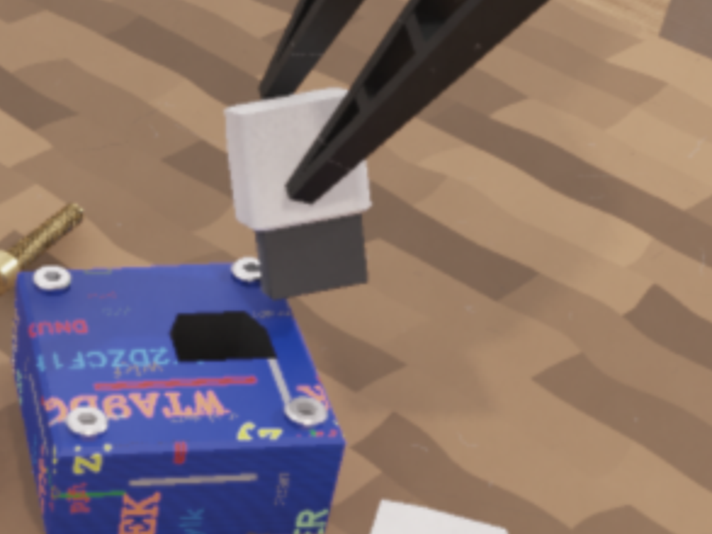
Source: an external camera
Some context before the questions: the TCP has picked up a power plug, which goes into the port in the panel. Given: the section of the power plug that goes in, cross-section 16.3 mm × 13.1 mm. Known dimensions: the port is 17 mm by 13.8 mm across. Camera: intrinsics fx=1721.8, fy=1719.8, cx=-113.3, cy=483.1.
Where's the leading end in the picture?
(310, 285)
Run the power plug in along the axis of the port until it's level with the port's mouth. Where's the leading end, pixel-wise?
(305, 310)
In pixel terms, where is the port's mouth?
(219, 335)
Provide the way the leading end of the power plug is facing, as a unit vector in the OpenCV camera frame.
[0.18, 0.94, 0.27]
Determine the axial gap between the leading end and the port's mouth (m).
0.005
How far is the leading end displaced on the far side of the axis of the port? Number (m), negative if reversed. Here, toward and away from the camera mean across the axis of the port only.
0.011
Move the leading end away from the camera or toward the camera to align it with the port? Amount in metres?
0.011 m toward
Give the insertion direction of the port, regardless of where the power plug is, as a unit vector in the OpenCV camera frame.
[0.00, 0.74, 0.67]
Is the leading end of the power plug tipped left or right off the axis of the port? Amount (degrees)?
17° right
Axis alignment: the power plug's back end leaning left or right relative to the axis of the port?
Left
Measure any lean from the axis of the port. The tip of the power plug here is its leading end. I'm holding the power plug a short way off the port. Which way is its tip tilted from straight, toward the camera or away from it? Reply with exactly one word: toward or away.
toward
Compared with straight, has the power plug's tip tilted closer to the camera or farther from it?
Closer to the camera.
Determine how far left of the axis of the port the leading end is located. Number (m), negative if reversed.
-0.014
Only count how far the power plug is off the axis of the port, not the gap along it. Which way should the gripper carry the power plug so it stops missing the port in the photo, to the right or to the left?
It should carry it to the left.
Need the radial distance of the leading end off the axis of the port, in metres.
0.018
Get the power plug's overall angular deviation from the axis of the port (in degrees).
28
